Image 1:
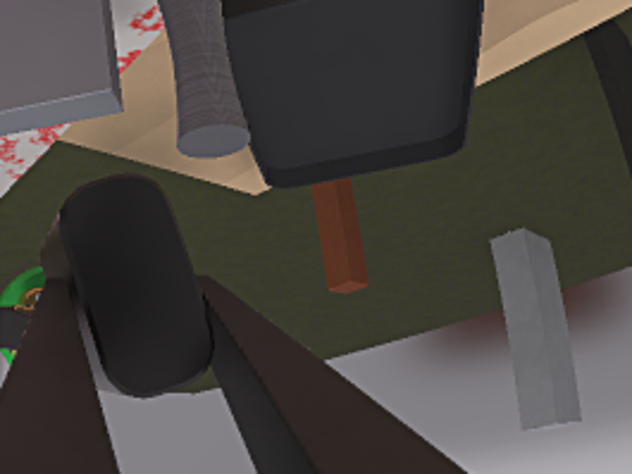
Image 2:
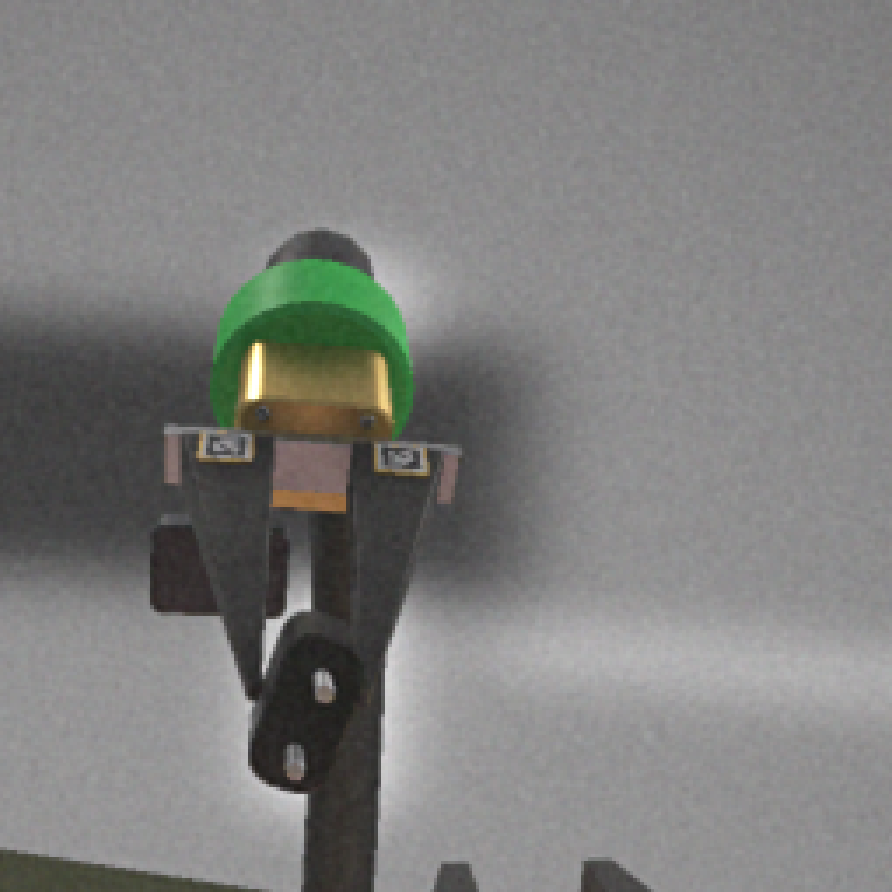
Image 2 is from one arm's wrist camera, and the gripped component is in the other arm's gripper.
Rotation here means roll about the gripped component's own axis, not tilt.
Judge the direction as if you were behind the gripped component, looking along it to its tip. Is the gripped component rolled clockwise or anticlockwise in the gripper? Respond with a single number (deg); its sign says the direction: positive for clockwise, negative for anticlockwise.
-16
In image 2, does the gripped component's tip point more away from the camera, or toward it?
toward
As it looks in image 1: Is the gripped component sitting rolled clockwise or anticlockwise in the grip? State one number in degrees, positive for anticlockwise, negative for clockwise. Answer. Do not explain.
16
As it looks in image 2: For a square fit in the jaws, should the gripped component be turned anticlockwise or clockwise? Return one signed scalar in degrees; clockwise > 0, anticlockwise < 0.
-16
